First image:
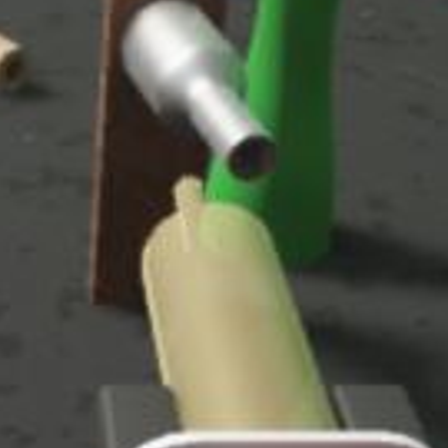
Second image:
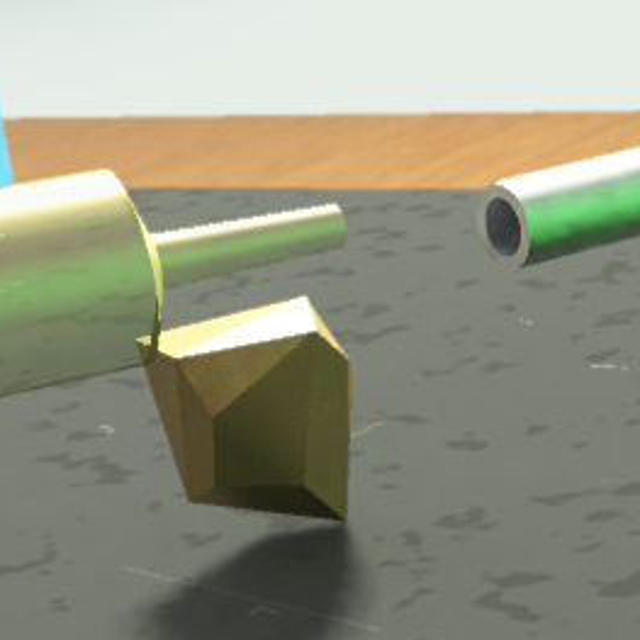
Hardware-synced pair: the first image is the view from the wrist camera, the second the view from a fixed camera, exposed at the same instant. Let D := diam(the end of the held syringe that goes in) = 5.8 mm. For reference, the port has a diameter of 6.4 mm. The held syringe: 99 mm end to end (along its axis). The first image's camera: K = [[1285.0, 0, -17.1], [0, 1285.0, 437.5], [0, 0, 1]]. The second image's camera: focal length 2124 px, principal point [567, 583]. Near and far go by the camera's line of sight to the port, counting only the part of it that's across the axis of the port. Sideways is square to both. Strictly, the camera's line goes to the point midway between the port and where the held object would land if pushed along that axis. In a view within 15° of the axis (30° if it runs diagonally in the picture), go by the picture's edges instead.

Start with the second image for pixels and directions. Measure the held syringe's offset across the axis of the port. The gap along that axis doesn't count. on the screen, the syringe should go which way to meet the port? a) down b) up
a
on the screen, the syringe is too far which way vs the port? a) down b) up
b
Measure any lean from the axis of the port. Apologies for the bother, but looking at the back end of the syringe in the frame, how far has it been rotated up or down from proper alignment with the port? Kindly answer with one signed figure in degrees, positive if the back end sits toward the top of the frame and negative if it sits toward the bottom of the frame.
+2°
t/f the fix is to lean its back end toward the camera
true
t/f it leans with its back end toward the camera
false
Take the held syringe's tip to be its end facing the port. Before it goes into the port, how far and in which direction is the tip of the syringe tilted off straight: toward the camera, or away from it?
9° toward the camera
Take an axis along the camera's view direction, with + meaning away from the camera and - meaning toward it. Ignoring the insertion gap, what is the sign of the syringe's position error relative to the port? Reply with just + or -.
+
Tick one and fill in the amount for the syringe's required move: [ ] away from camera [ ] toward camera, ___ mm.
Toward camera, 14.8 mm
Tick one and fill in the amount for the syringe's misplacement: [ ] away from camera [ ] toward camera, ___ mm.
Away from camera, 14.8 mm
